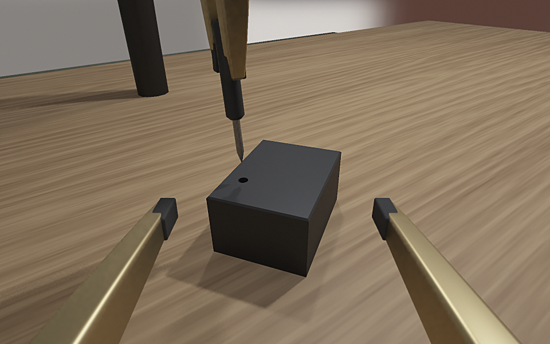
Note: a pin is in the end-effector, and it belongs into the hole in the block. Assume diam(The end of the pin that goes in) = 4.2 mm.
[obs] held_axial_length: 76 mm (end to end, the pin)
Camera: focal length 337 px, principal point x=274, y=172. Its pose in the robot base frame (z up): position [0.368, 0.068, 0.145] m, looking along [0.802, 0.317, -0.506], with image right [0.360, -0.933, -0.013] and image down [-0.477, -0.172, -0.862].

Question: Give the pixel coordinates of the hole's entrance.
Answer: x=243, y=180
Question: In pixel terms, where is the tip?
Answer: x=241, y=162
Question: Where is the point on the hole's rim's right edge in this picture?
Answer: x=248, y=179
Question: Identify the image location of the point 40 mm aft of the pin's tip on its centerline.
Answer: x=232, y=91
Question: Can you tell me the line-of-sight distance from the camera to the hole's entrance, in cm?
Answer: 20.0 cm
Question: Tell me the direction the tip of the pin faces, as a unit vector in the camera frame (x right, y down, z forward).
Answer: [0.09, 0.92, 0.38]
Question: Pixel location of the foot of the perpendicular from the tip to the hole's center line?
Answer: x=241, y=162
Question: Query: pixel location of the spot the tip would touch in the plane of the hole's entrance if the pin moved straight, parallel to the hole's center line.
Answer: x=242, y=179
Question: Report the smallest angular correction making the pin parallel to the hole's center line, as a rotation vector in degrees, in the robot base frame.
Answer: [7, -6, 0]
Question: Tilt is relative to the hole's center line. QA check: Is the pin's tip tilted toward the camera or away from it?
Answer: The tip is tilted 8° toward the camera.
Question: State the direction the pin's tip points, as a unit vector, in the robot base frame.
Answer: [-0.10, -0.12, -0.99]
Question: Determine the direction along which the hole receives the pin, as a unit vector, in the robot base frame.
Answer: [0.00, 0.00, -1.00]
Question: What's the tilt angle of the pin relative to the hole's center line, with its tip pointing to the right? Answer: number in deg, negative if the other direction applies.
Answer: 3
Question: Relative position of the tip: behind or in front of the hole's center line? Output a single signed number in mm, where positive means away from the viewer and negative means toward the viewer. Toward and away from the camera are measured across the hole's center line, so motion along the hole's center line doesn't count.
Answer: 1
